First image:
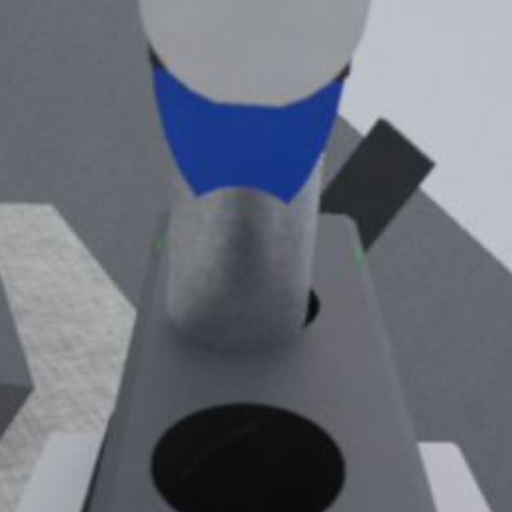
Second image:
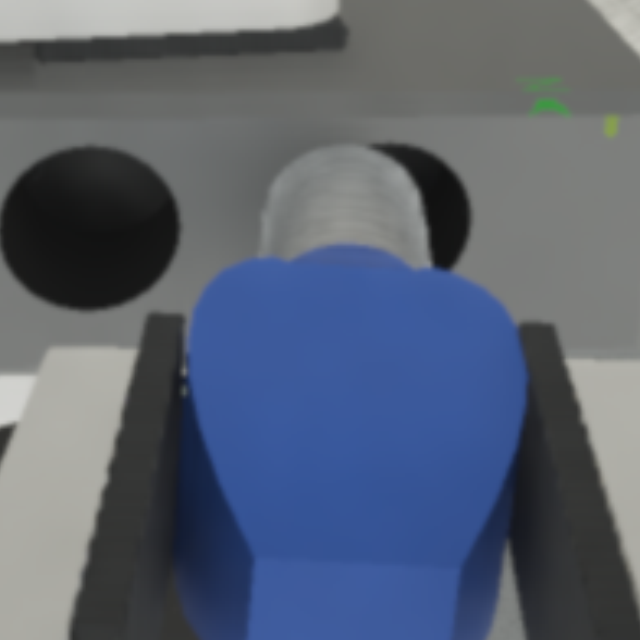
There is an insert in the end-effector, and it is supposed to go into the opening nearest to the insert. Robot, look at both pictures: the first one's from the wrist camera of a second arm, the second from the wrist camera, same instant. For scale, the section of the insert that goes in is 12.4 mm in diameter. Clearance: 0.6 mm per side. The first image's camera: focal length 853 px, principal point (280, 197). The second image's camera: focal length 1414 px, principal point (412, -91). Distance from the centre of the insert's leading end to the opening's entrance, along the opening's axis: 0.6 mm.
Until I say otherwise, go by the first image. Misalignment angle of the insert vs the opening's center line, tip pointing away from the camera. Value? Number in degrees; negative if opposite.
5

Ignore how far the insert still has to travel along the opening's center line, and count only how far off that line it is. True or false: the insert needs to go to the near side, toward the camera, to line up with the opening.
False

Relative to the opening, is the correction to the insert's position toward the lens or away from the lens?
Away from the lens

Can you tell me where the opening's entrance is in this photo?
(248, 300)

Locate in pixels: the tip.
(237, 313)

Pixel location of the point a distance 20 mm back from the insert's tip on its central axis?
(250, 107)

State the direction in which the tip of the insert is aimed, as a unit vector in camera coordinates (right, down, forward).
[-0.08, 0.88, 0.46]

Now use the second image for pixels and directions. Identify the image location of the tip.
(343, 216)

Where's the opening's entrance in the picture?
(386, 224)

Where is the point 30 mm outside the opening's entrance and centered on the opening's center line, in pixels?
(451, 450)

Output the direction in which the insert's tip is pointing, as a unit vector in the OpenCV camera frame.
[-0.06, -0.23, 0.97]

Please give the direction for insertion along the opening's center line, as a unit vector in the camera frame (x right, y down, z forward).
[-0.14, -0.23, 0.96]

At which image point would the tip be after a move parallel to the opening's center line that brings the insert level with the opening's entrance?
(342, 212)

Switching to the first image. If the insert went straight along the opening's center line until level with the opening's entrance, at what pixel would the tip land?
(237, 319)
